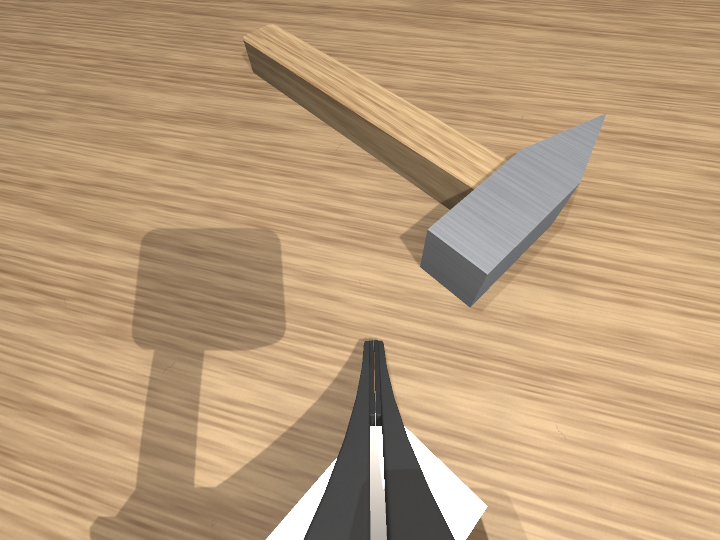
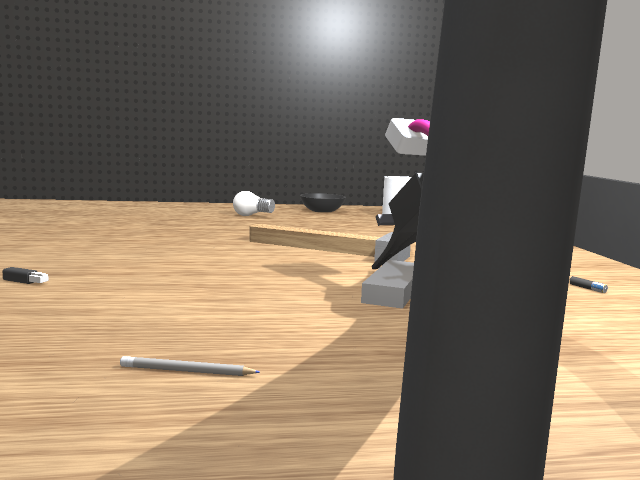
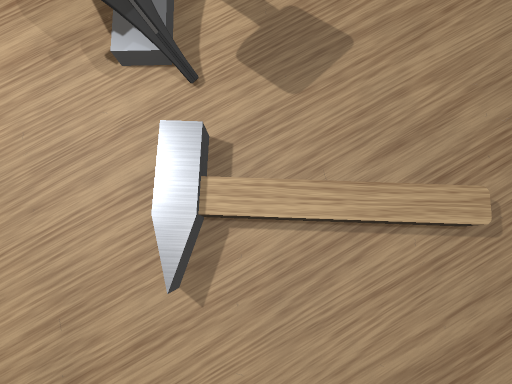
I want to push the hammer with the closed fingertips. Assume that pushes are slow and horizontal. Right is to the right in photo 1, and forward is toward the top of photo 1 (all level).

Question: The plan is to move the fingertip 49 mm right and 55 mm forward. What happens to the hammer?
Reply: It slides along with almost no turn.

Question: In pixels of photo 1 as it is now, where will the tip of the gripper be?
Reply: (469, 237)

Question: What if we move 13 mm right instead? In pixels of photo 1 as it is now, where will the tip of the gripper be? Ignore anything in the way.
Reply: (403, 344)
